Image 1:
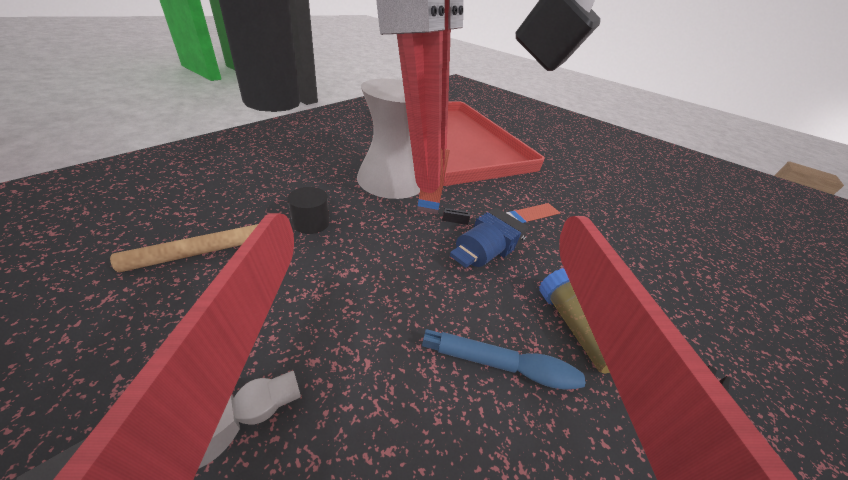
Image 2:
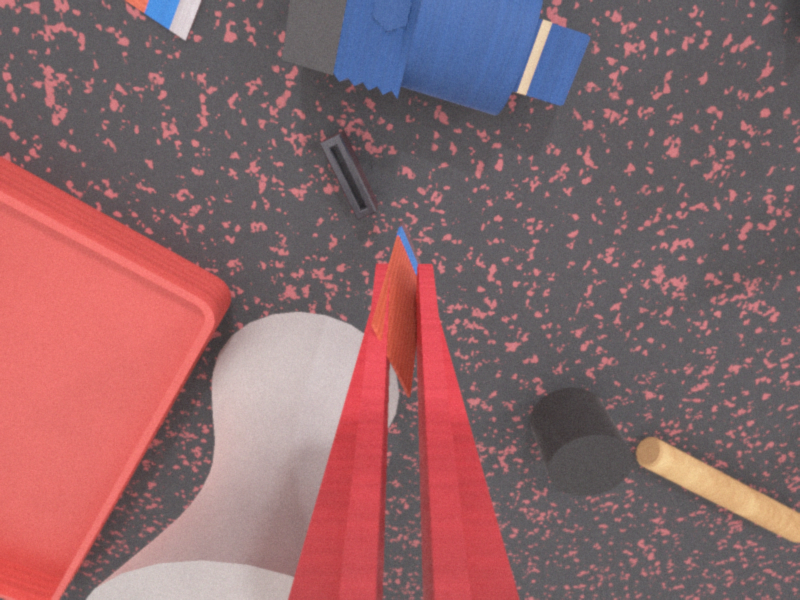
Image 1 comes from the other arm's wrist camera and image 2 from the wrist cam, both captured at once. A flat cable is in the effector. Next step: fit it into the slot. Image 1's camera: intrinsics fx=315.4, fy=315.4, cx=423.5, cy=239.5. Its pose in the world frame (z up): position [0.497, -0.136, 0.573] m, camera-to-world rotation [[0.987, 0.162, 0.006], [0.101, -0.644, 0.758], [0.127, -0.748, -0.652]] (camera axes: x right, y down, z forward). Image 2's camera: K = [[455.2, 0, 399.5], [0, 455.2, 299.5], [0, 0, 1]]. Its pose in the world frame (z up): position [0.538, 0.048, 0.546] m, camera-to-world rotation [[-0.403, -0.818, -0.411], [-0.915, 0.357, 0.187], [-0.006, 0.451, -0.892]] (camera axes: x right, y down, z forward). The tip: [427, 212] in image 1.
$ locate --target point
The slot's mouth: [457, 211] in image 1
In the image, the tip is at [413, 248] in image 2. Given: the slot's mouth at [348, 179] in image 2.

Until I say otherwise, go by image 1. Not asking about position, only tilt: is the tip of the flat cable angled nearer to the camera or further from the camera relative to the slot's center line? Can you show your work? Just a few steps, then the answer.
Tip at [427, 212]
10 mm back along its center line: [429, 200]
If it were straight, that would be at [429, 201]
The difference has a component of 0.7 px further from the camera
At about 0.75 px/mm, that's 0.7 / 0.75 = 0.9 mm
Its back end leans asin(0.9 / 10) = 5° that way, so its tip points nearer to the camera
Answer: nearer
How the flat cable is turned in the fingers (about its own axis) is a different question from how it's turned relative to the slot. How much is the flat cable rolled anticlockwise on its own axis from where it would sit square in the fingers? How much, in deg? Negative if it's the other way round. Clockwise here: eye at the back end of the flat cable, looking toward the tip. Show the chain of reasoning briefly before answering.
Across its tip, its midline runs from [417, 210] to [437, 214]
Square in the fingers, that would run from [418, 208] to [436, 216]
So it's rolled about 23° anticlockwise
Answer: 23
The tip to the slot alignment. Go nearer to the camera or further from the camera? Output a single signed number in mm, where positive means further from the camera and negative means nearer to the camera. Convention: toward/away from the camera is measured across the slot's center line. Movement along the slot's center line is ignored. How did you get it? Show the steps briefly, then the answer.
Image 1: tip at [427, 212], slot at [457, 211]
Image 2: tip at [413, 248], slot at [348, 179]
Let g be the gap along the axis, d the offset away from image 1's camera, and s the offset to the right in image 1
s ≈ -22.8 mm
In image 1 it looks -5.6 mm out along the axis: 0.82 g + 0.57 d + 0.03 s = -5.6
In image 2 it looks 23.1 mm across the axis (right is positive): -0.65 d - 0.76 s = 23.1
Solving: g = 0.2 mm, d = -8.9 mm
Answer: 8.9
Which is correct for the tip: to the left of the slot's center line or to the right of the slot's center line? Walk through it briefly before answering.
Tip at [427, 212], slot at [457, 211]
Gap along the axis ≈ 0.2 mm
Pushed straight in, it lands at [427, 212]
Its miss has a component of 29.3 px to the left
Scale that way ≈ 1.28 px/mm
Offset = 29.3 / 1.28 = 22.9 mm
Answer: left
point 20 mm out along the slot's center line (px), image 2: [338, 199]
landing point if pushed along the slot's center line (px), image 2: [413, 248]
